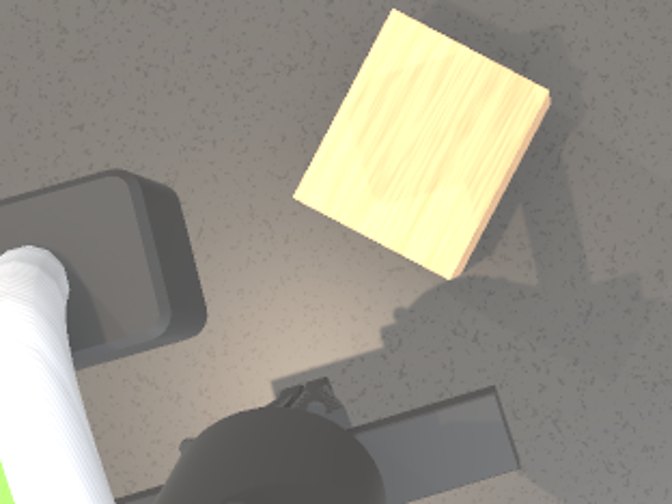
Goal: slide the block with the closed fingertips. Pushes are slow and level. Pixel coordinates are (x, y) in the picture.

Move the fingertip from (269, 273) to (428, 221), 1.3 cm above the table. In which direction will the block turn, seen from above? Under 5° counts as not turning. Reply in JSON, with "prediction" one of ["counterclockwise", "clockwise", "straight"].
{"prediction": "counterclockwise"}
